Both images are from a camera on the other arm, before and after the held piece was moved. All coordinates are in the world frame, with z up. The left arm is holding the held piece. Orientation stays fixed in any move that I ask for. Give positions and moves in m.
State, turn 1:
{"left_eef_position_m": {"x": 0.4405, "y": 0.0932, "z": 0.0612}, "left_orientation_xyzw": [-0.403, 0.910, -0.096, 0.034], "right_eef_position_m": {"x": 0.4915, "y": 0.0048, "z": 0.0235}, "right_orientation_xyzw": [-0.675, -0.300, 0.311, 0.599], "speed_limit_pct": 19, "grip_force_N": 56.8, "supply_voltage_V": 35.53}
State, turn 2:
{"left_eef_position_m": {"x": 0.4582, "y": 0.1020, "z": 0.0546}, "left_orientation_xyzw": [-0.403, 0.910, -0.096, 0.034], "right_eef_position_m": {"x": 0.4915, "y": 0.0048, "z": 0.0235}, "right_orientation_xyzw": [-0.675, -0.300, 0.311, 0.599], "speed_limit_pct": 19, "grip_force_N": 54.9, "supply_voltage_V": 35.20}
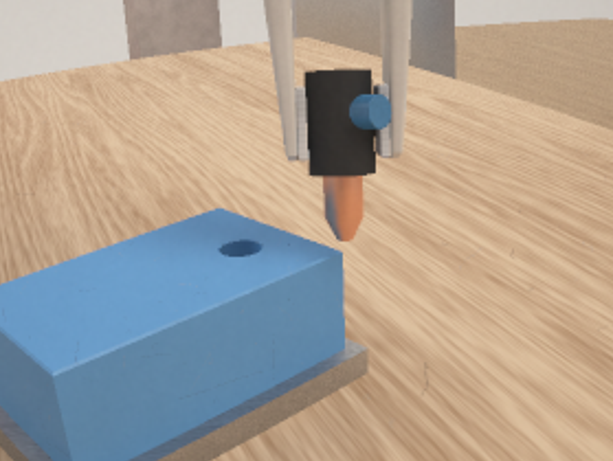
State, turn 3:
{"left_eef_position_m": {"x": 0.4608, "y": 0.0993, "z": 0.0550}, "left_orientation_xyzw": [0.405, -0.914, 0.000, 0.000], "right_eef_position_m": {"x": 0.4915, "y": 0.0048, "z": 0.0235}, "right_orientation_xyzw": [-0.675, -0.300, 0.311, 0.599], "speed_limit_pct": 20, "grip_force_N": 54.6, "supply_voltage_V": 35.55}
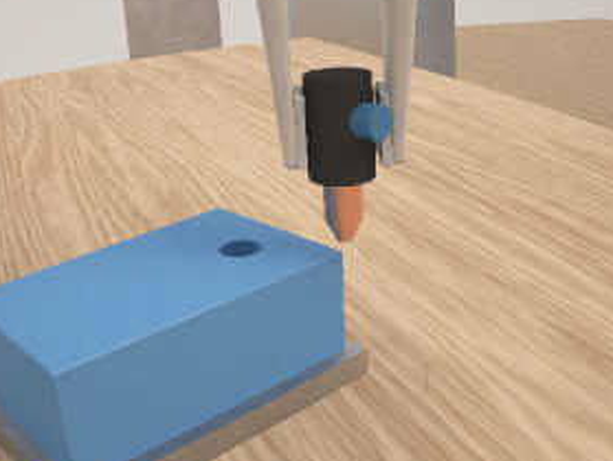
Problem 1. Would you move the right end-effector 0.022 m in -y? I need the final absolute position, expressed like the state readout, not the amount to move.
{"x": 0.4915, "y": -0.0172, "z": 0.0235}
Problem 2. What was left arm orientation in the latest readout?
[0.405, -0.914, 0.000, 0.000]
